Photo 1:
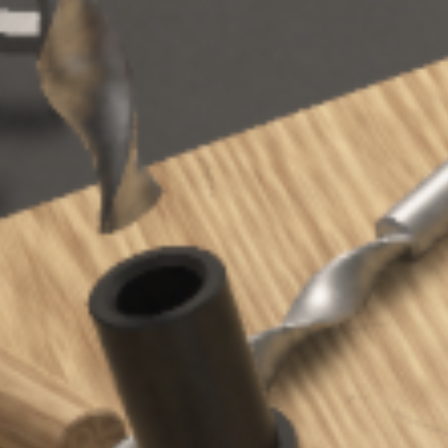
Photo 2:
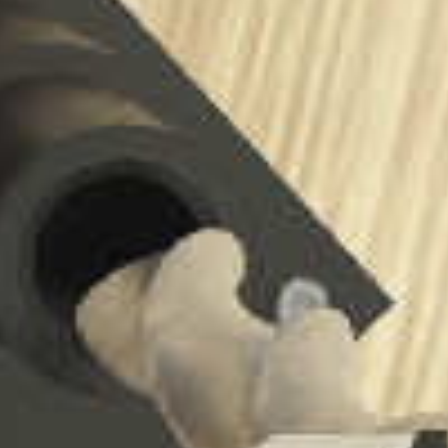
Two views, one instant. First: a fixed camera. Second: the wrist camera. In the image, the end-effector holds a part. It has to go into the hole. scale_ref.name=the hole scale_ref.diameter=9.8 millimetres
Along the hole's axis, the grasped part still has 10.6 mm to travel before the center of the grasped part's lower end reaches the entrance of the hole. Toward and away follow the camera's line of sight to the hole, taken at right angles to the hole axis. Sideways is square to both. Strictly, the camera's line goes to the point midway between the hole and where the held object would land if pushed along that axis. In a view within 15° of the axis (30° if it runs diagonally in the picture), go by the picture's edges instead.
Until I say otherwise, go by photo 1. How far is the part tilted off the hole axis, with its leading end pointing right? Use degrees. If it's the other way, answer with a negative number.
0
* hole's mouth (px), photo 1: (155, 285)
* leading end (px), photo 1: (130, 210)
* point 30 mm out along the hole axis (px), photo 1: (82, 68)
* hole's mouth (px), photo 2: (123, 262)
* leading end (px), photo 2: (160, 293)
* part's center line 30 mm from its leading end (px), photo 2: (287, 403)
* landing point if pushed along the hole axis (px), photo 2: (124, 261)
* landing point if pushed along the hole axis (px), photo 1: (155, 284)

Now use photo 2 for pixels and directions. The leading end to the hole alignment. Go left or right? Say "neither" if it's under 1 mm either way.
neither

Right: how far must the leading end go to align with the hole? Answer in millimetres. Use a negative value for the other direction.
0
